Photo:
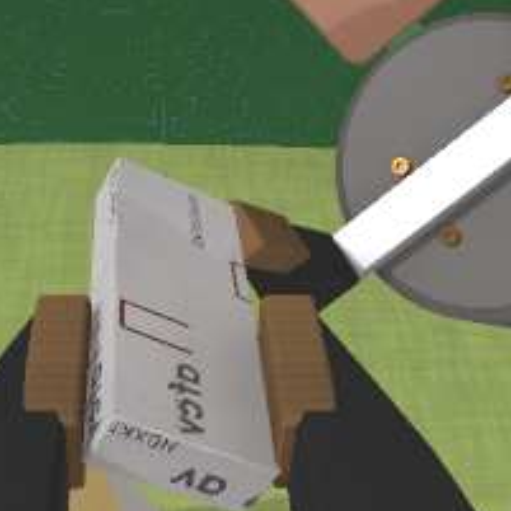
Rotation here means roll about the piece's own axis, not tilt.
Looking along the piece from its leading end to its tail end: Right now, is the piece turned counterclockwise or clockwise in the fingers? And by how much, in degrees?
27° counterclockwise

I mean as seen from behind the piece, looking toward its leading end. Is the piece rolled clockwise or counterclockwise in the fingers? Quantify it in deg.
27° clockwise
